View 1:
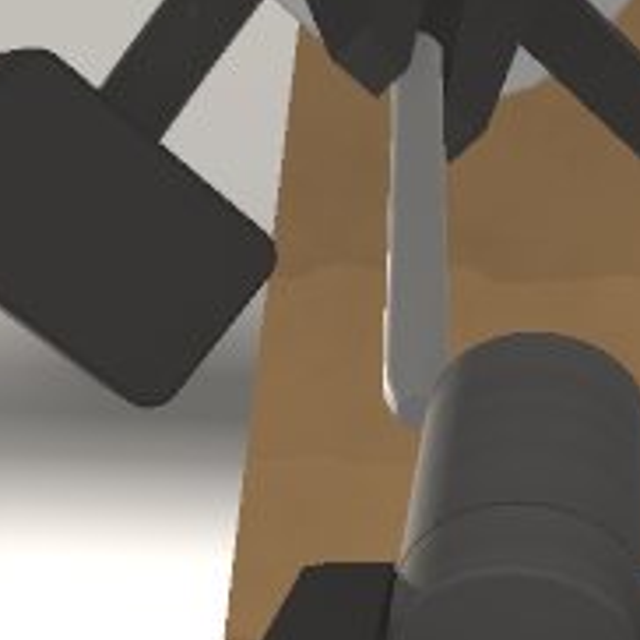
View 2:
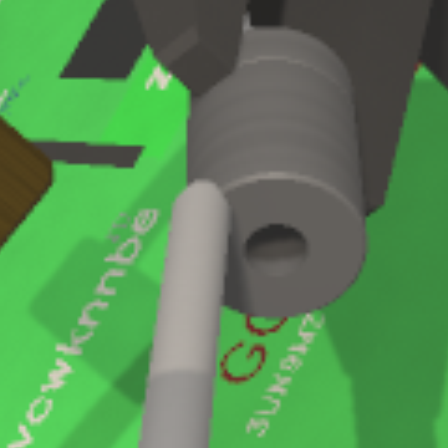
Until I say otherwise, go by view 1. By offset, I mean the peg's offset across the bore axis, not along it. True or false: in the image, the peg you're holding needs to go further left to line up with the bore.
False
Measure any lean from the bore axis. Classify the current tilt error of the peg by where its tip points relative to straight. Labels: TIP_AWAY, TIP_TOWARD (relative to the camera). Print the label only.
TIP_TOWARD
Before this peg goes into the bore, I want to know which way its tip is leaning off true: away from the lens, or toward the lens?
Toward the lens
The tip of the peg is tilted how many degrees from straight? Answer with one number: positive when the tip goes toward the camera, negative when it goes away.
+3.2°
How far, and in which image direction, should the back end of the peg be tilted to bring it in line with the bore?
6.1° to the right
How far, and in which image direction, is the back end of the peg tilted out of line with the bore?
6.1° to the left
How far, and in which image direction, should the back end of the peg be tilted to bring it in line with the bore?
6.1° to the right
